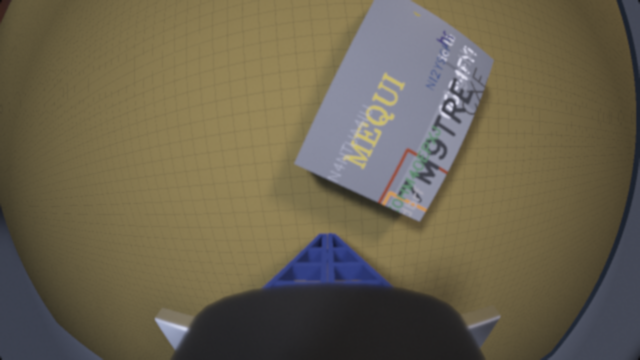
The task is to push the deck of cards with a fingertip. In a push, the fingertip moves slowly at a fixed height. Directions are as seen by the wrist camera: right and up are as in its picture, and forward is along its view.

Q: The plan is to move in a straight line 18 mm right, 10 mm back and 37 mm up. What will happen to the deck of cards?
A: It slides along with almost no turn.
